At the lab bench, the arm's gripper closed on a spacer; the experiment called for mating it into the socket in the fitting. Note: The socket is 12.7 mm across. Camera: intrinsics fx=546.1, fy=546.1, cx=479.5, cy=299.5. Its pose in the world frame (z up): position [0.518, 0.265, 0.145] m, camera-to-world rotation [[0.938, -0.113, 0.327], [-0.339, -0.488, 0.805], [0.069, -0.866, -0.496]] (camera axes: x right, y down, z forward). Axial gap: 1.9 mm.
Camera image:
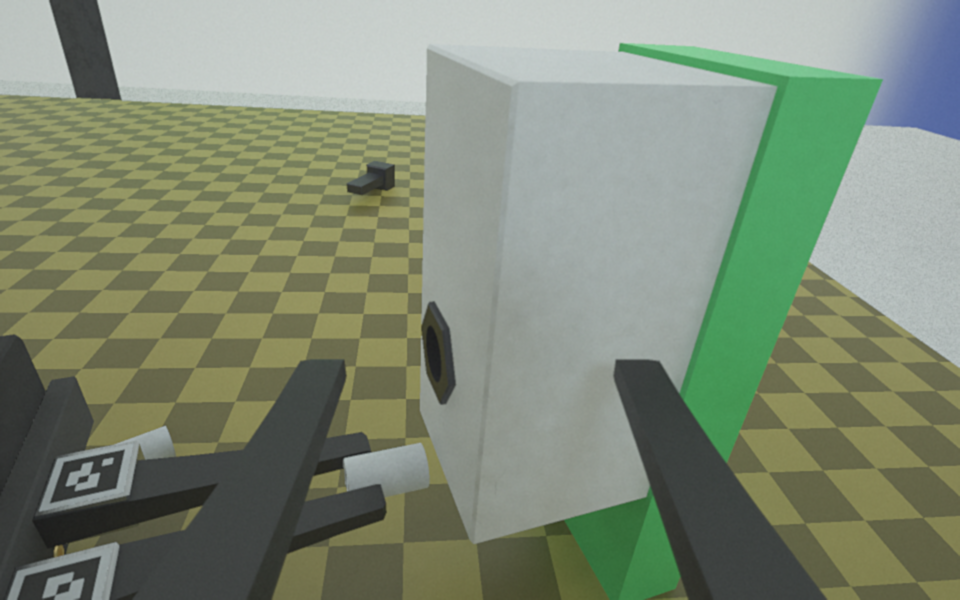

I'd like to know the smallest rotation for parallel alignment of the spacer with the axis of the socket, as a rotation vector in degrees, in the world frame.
[0, 0, 0]
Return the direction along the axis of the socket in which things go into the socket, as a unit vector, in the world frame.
[1.00, 0.00, 0.00]
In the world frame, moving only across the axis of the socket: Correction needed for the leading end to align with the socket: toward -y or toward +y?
+y
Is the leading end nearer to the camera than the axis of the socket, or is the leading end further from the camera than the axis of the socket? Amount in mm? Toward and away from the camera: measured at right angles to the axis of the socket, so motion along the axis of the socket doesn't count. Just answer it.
21.6 mm further
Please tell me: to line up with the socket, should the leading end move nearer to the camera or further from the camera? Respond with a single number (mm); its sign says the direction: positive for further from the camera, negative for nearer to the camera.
-21.6
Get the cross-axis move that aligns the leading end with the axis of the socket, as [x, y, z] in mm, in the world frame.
[0.0, 1.0, 32.8]
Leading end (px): x=423, y=465
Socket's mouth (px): x=433, y=353
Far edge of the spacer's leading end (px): x=419, y=464
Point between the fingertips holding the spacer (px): x=376, y=471
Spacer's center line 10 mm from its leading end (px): x=383, y=473
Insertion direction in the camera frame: [0.94, -0.11, 0.33]
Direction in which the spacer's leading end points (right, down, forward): [0.94, -0.11, 0.33]
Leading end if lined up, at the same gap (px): x=425, y=355
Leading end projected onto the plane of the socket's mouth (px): x=430, y=463
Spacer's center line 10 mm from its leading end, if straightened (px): x=383, y=473
